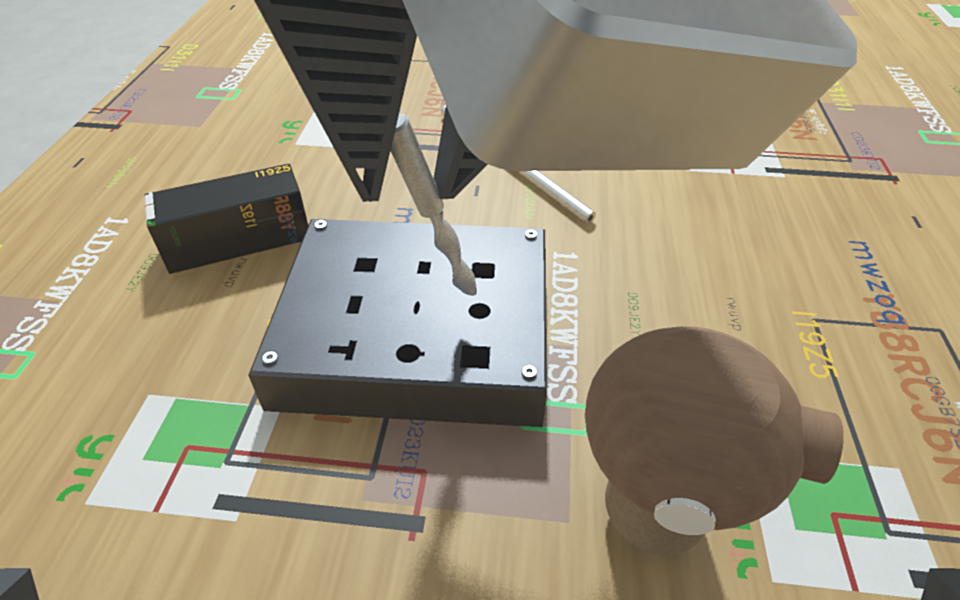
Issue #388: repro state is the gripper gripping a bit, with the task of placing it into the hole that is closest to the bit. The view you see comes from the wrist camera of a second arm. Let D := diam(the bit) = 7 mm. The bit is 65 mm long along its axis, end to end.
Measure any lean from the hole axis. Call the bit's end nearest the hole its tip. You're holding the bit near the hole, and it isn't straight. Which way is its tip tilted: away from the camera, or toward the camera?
away

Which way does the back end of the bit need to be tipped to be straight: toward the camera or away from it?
The back end needs to be tipped away from the camera.

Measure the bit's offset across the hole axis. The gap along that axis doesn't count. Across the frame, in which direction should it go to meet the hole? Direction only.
right

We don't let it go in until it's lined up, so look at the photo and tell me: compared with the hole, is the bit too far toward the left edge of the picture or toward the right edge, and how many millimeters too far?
Toward the left edge, 3.7 mm

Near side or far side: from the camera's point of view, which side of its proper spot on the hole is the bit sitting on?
Near side

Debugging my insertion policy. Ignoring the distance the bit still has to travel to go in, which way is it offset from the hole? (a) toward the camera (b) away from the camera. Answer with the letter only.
a

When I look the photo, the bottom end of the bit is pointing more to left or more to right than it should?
right

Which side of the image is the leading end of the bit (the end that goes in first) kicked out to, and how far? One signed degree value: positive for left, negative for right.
-15°

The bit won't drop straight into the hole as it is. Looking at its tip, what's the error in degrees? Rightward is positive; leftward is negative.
+15°
